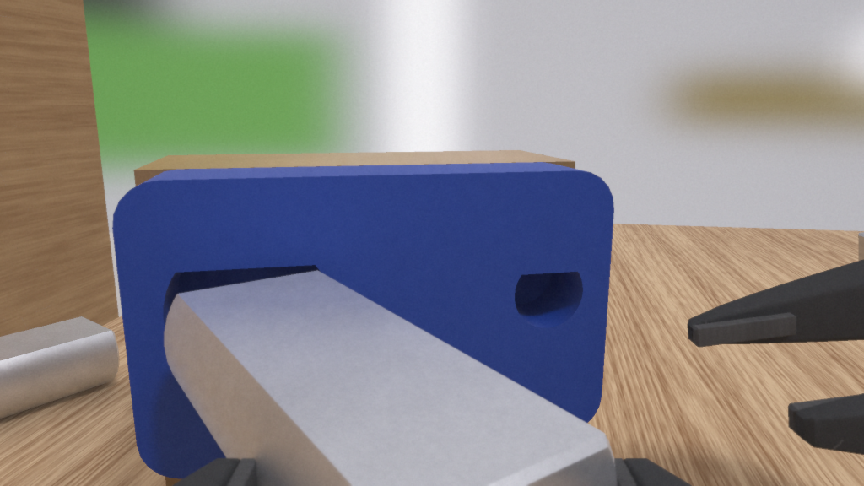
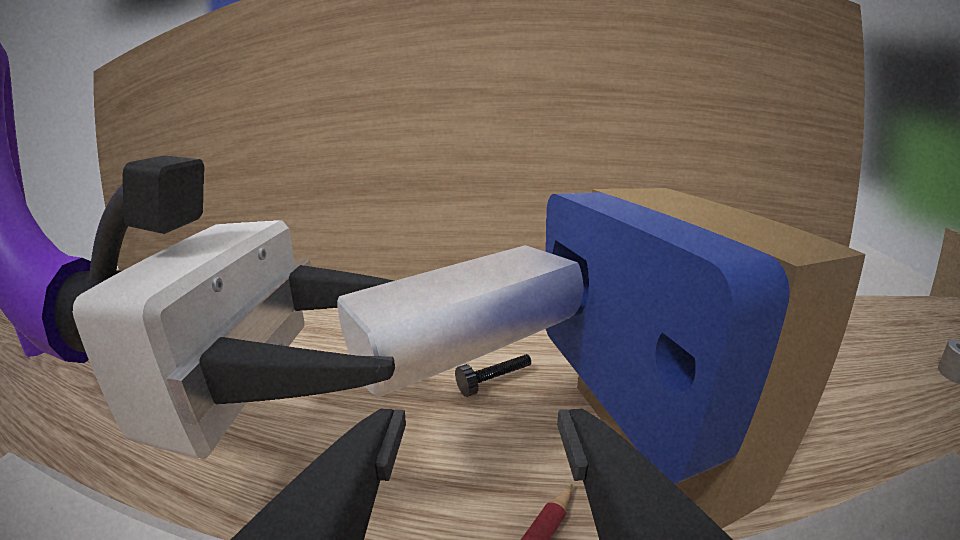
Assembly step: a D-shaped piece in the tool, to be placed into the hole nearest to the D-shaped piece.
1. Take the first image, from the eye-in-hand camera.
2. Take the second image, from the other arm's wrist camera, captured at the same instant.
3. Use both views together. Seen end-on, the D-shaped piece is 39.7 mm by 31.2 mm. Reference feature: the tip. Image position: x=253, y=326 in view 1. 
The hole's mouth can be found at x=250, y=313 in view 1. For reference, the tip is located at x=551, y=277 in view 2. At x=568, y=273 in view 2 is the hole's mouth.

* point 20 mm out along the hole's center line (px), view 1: x=244, y=343
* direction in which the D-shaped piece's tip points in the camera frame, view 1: [-0.57, -0.21, 0.79]
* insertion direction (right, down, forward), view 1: [-0.22, -0.21, 0.95]
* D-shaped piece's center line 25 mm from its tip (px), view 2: x=507, y=292
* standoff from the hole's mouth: 8.8 mm
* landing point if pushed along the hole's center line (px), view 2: x=569, y=275
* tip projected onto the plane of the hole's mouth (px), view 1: x=255, y=314

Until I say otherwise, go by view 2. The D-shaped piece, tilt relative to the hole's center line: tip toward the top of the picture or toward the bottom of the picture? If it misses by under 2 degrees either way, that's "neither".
up

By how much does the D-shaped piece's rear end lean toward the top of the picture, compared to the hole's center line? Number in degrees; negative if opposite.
-10

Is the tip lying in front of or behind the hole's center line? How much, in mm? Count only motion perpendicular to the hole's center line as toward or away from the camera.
1.0 mm in front

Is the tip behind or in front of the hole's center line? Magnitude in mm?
1.0 mm in front

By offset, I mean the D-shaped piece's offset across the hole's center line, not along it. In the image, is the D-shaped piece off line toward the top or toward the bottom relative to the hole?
Toward the bottom

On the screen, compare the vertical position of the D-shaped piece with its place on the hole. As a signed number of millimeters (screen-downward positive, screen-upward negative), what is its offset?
+0.7 mm

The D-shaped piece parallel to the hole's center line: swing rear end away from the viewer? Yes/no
yes

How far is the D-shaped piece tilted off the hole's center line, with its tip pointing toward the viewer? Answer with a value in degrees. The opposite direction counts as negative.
-20
